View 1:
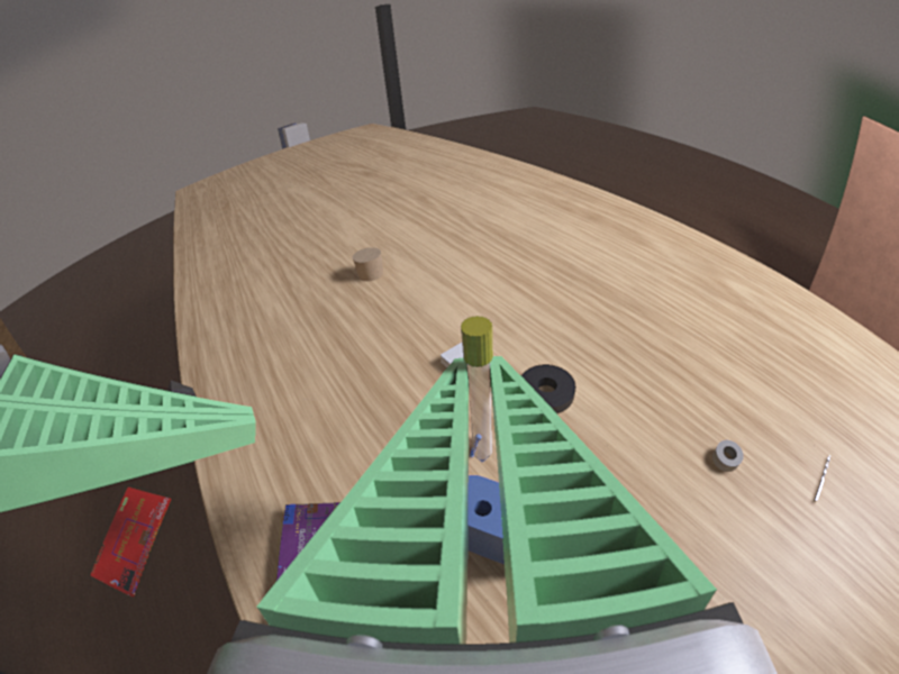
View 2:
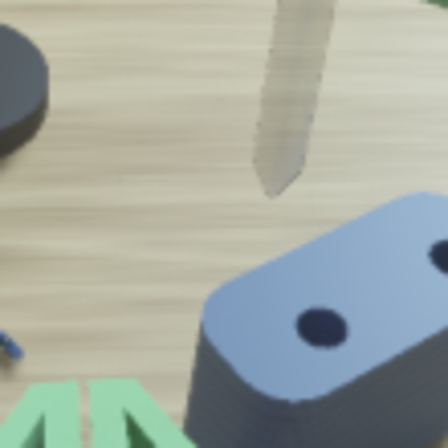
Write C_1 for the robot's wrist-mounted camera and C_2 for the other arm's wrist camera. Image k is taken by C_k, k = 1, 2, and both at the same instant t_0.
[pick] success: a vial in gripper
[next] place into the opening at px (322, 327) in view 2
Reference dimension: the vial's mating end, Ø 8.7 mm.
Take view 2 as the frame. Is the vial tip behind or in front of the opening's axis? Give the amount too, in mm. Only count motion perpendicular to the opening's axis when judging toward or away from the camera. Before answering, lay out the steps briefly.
View 2: tip at x=271, y=193, opening at x=322, y=327
View 1: tip at x=482, y=460, opening at x=482, y=508
Let g be the gap along the axis, d the offset away from view 2's camera, and s the offset to the right in view 2
s ≈ -13.6 mm
In view 2 it looks 19.6 mm out along the axis: 0.66 g + 0.75 d + 0.03 s = 19.6
In view 1 it looks 0.9 mm across the axis (right is positive): 0.96 d + 0.27 s = 0.9
Solving: g = 24.9 mm, d = 4.8 mm
=> behind, 4.8 mm
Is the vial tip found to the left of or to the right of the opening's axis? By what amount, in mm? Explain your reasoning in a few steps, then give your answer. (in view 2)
Tip at x=271, y=193, opening at x=322, y=327
Gap along the axis ≈ 24.7 mm
Pushed straight in, it lands at x=252, y=291
Its miss has a component of 76.0 px to the left
Scale that way ≈ 5.6 px/mm
Offset = 76.0 / 5.6 = 13.6 mm
=> left, 13.6 mm
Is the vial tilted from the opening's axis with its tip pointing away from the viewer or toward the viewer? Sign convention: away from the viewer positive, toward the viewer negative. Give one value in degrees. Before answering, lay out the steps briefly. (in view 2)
Tip at x=271, y=193
30 mm back along its center line: x=296, y=56
If it were straight, that would be at x=296, y=56
The difference has a component of 0.0 px toward the viewer
At about 4.06 px/mm, that's 0.0 / 4.06 = 0.0 mm
Its top leans asin(0.0 / 30) = 0° that way
=> 0
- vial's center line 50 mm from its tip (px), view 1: x=479, y=394
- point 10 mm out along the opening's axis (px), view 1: x=482, y=499
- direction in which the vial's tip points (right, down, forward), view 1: [0.08, 0.75, 0.65]
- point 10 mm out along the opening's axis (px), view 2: x=331, y=290
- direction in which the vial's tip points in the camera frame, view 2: [0.00, 0.65, 0.76]
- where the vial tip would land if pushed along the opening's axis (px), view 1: x=483, y=484
